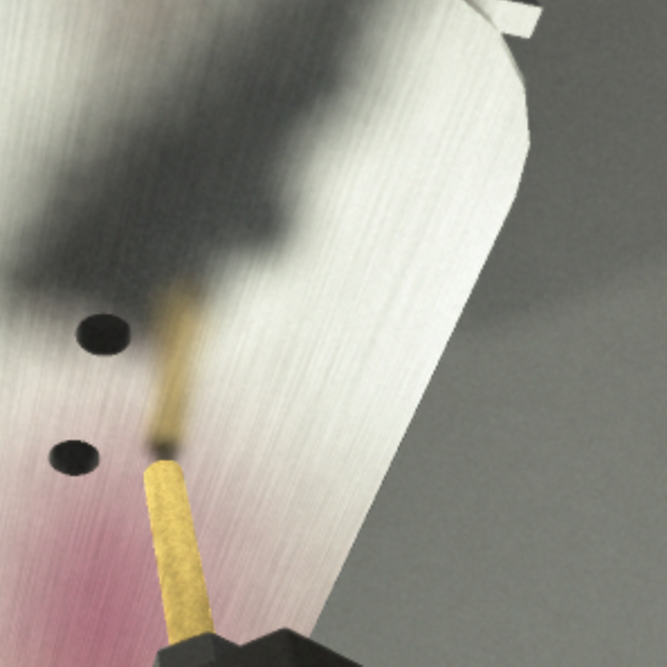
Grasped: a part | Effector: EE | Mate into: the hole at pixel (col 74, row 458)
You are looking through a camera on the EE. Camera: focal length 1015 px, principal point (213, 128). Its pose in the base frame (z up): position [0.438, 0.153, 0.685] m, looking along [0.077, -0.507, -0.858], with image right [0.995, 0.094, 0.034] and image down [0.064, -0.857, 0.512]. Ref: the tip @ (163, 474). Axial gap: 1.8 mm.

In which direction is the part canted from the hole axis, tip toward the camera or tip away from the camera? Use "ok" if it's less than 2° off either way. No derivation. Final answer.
Away

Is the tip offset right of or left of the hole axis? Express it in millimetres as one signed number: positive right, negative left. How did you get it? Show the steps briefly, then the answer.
Tip at (163, 474), hole at (74, 458)
Gap along the axis ≈ 1.8 mm
Pushed straight in, it lands at (163, 461)
Its miss has a component of 89.0 px right
Scale that way ≈ 9.15 px/mm
Offset = 89.0 / 9.15 = 9.7 mm
=> 9.7

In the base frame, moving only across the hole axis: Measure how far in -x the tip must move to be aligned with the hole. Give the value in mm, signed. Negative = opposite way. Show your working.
Move right ≈ -9.7 mm, along [1.00, 0.01, 0.00]
Move away from the camera ≈ -0.1 mm, along [0.01, -1.00, 0.00]
x: -9.7 × 1.0 + -0.1 × 0.01 = -9.7 mm
=> 9.7

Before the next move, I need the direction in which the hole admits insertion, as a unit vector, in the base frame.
[0.00, 0.00, -1.00]

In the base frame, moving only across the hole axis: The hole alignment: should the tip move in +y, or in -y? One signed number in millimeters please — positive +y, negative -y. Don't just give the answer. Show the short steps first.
Move right ≈ -9.7 mm, along [1.00, 0.01, 0.00]
Move away from the camera ≈ -0.1 mm, along [0.01, -1.00, 0.00]
y: -9.7 × 0.01 + -0.1 × -1.0 = 0.0 mm
=> 0.0

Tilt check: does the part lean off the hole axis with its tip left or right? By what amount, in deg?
8° left

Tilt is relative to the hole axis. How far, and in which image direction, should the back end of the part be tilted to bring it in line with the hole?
8° to the left

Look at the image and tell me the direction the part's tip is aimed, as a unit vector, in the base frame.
[-0.14, -0.08, -0.99]

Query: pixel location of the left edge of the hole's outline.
(48, 457)

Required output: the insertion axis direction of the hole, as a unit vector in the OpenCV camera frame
[-0.03, -0.51, 0.86]

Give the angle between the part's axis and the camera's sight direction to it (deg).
46

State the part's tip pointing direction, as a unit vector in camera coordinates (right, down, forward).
[-0.18, -0.45, 0.88]

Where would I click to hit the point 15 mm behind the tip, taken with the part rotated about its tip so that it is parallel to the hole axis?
(161, 600)

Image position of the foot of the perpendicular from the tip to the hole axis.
(72, 471)

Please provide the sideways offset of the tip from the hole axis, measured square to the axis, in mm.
9.7
